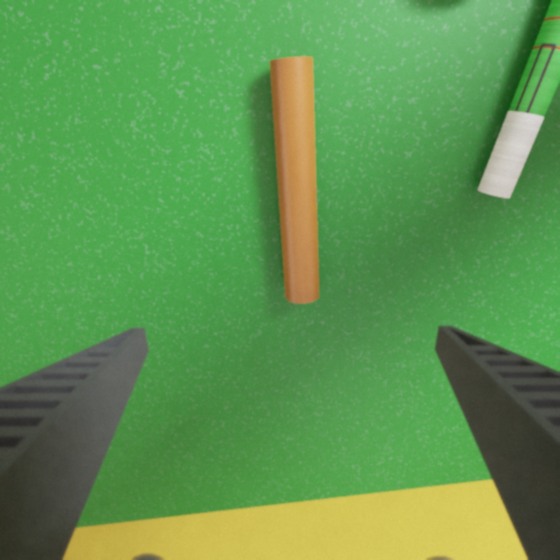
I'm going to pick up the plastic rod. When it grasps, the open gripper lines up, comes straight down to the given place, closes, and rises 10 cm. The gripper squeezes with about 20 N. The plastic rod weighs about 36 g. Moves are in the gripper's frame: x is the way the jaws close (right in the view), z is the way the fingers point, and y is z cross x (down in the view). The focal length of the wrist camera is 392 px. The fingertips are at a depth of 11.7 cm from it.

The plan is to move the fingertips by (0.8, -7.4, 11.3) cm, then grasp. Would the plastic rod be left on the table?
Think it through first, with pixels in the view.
Open fingertips: (216, 81) and (395, 77)
Their height above the table: 1.0 cm
Way in: clear.
The fingers overlap it by 1.1 cm from their tips.
Width at the pads: 2.0 cm
Once gripped, the pads press on it head-on.
Weight: about 36 g
Center of mass: (297, 191), 5.4 cm horizontally from the middle of where it's gripped
The pads can hold that.
Answer: No.
